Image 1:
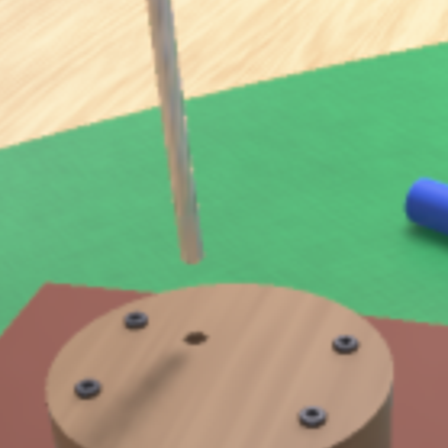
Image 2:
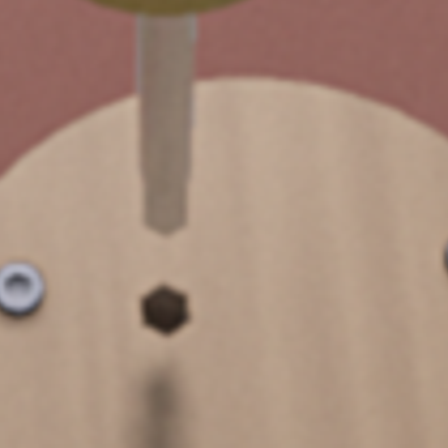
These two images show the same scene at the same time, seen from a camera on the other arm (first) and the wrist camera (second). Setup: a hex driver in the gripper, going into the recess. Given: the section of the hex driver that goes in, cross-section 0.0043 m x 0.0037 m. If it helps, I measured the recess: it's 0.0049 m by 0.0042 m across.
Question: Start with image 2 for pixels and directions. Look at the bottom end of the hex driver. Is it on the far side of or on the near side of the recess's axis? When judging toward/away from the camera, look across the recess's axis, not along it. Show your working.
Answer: Image 2: tip at [165, 215], recess at [165, 310]
Image 1: tip at [193, 260], recess at [195, 338]
Let g be the gap along the axis, d the offset away from image 2's camera, and s the offset to the right in image 2
s ≈ -1.4 mm
In image 2 it looks 7.8 mm out along the axis: 0.33 g + 0.94 d + 0.01 s = 7.8
In image 1 it looks 14.3 mm out along the axis: 0.85 g + 0.42 d - 0.31 s = 14.3
Solving: g = 14.8 mm, d = 3.1 mm
Final answer: far side
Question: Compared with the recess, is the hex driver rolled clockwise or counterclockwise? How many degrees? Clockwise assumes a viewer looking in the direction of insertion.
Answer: clockwise, 5°
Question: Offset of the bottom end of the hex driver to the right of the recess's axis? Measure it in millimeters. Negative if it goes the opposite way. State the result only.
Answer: -1.4
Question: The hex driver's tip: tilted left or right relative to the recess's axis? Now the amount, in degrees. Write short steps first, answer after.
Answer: Tip at [165, 215]
30 mm back along its center line: [165, 68]
If it were straight, that would be at [190, 67]
The difference has a component of 24.6 px left
At about 13.49 px/mm, that's 24.6 / 13.49 = 1.8 mm
Its rear end leans asin(1.8 / 30) = 3° that way, so its tip points right
Final answer: right, 3°
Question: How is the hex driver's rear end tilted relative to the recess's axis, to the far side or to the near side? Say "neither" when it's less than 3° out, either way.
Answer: neither
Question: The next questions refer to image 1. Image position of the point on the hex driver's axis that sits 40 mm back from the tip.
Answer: [165, 52]
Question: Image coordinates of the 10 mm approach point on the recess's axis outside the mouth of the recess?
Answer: [191, 291]
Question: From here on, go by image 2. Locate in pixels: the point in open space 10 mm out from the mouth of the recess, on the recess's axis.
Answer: [172, 271]
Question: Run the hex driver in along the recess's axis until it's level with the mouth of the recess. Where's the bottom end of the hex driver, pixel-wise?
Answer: [155, 275]
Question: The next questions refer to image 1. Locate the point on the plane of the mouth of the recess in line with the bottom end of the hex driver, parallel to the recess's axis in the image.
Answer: [198, 328]
